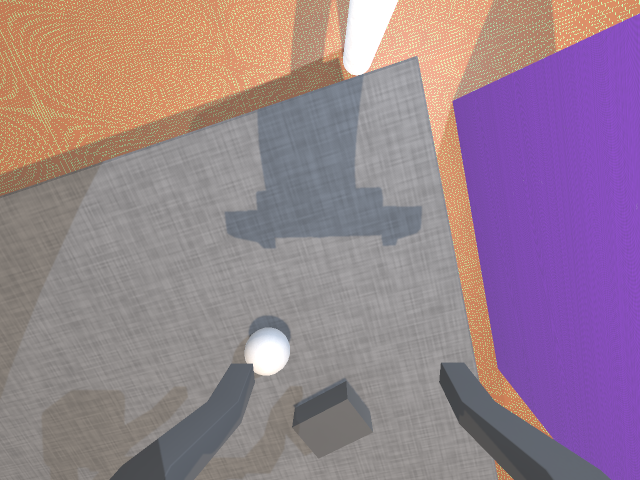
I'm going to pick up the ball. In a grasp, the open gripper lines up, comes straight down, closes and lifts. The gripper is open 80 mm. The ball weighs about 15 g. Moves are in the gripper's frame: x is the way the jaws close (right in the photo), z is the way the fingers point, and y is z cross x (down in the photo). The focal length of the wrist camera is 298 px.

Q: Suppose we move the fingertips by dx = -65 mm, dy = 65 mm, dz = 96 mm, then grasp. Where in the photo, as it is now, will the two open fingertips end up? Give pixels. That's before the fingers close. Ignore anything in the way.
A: [212, 357] and [310, 357]

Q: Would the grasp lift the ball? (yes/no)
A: yes
